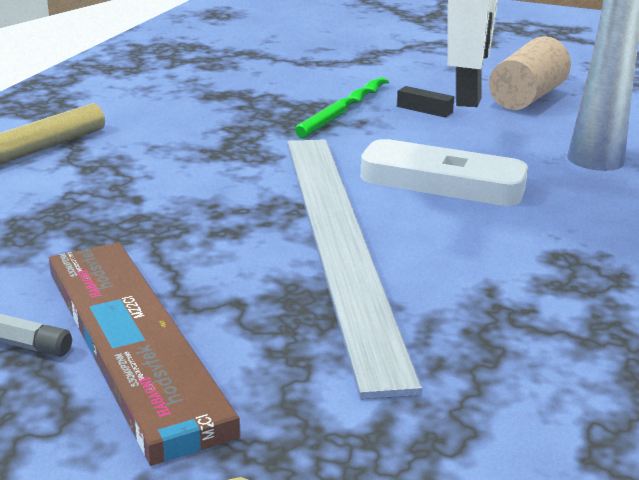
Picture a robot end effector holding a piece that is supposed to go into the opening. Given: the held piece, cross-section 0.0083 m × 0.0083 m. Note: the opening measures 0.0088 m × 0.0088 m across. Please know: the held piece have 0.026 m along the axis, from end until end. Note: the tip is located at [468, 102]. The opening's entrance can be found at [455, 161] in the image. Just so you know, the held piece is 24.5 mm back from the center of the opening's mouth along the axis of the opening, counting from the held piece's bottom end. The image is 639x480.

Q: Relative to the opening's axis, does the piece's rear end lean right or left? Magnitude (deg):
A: left, 6 degrees
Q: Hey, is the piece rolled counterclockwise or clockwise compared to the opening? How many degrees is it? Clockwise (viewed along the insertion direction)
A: 0 degrees
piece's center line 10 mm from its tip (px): [468, 78]
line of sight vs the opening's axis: 67 degrees
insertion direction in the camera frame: [-0.02, 0.88, 0.48]
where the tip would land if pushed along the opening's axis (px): [462, 161]
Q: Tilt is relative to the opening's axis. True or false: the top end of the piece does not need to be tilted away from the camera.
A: False
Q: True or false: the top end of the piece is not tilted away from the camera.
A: True
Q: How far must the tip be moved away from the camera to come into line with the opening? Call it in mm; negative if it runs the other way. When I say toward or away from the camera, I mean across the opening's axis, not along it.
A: -1
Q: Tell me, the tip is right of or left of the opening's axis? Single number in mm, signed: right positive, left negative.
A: 3
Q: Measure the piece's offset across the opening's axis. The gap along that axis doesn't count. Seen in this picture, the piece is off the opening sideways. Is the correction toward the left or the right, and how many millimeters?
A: Toward the left, 3 mm
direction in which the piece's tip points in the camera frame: [0.09, 0.84, 0.53]
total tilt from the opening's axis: 8 degrees
